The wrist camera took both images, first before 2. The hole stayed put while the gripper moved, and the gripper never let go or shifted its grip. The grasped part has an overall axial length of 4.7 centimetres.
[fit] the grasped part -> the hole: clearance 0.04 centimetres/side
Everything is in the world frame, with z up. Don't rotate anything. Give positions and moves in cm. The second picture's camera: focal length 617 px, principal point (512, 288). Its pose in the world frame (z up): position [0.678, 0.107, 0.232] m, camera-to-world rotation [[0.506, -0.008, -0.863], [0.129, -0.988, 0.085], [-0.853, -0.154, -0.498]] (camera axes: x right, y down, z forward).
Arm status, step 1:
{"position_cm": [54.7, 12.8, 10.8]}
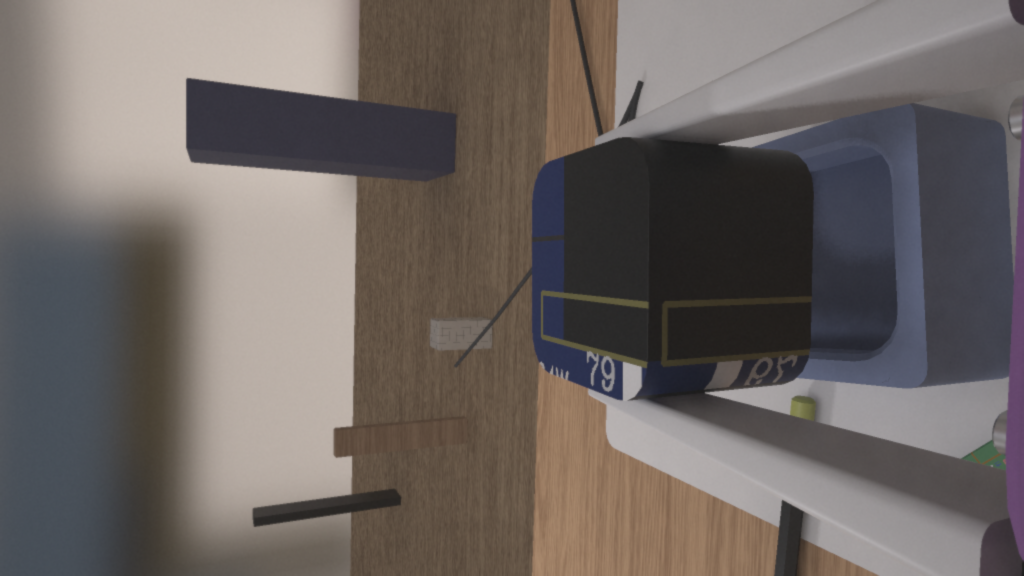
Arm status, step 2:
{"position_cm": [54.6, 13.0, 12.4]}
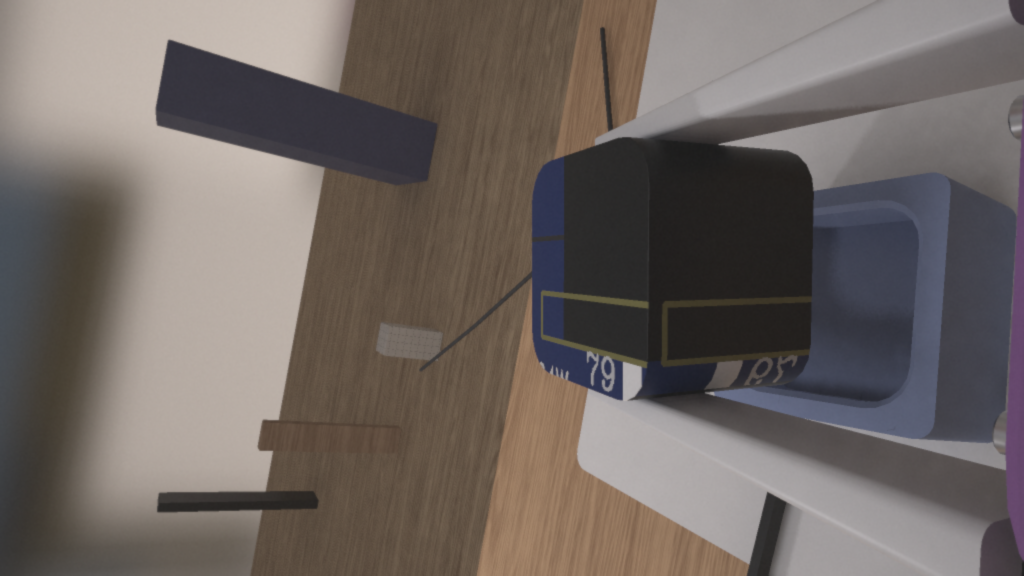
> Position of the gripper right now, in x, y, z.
[54.6, 13.0, 12.4]
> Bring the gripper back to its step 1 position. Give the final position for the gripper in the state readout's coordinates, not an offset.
[54.7, 12.8, 10.8]
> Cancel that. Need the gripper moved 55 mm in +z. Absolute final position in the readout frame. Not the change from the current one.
[54.6, 13.0, 17.9]
